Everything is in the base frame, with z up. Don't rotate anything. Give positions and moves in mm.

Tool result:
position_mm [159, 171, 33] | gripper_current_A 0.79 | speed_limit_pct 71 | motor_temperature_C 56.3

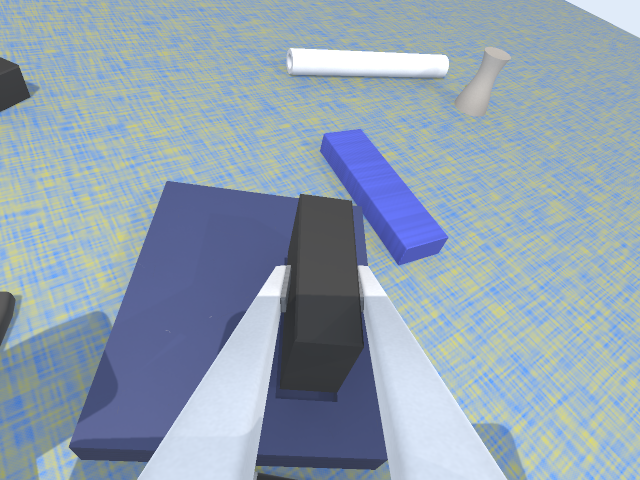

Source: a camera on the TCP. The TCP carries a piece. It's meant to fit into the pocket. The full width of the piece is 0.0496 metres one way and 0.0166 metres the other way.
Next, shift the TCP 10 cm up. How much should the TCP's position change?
[0, 0, 100]
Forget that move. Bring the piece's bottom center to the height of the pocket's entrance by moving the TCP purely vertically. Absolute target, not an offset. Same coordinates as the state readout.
[159, 171, 30]
